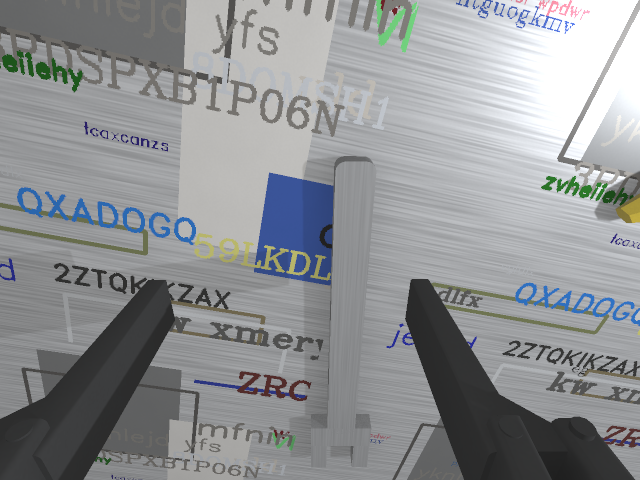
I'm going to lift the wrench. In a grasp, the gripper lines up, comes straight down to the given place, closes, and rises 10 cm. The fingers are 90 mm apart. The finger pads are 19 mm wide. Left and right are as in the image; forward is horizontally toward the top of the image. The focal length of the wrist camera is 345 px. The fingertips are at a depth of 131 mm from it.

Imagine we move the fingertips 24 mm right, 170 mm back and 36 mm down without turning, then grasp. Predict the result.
The fingers miss it, and close on air.

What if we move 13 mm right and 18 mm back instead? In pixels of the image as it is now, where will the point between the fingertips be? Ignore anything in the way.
[323, 336]

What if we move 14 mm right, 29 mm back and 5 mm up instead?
[325, 365]

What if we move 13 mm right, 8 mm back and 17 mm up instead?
[324, 348]

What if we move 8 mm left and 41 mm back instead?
[273, 378]

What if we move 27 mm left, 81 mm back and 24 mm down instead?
[249, 396]

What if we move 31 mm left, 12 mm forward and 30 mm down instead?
[222, 237]
